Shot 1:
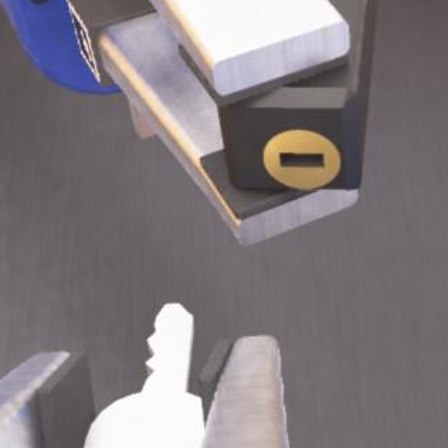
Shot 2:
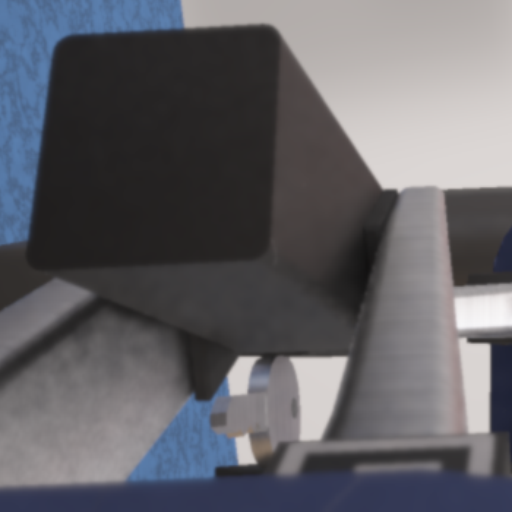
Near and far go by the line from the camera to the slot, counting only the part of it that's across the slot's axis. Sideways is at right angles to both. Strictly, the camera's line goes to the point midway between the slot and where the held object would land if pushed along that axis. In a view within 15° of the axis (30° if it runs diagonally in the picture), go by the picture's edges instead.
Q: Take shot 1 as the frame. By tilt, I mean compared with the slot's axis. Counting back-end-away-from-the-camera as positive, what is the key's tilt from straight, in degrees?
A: -4 degrees

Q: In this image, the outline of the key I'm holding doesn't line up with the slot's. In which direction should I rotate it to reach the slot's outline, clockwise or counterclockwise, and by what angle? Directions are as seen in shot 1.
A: Counterclockwise, 3°.

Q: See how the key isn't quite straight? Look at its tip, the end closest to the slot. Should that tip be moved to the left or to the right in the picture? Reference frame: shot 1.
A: Right

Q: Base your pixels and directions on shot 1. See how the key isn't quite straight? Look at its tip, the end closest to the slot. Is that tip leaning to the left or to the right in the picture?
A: Left

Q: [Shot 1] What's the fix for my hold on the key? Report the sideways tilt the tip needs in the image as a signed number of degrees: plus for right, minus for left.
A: 5°

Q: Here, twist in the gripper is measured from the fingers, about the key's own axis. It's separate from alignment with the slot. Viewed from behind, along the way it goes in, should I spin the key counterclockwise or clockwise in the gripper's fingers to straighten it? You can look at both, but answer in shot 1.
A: counterclockwise

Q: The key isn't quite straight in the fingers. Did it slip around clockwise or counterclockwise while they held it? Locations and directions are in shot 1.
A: It slipped around clockwise, 6 degrees.

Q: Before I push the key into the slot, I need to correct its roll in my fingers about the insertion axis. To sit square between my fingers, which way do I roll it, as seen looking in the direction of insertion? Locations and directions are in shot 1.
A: Counterclockwise

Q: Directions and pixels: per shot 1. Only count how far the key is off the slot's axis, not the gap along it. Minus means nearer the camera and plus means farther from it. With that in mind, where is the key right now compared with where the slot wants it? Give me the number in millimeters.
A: +22.4 mm

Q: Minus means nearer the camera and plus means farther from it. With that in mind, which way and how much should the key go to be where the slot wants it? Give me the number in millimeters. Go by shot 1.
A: -22.4 mm

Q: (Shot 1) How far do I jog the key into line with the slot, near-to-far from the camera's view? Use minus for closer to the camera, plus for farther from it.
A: -22.4 mm

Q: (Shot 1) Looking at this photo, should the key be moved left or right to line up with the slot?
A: It should be moved right.

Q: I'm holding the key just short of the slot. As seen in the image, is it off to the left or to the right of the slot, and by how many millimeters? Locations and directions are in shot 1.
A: To the left, 15.8 mm

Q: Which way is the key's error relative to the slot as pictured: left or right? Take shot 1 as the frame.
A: Left
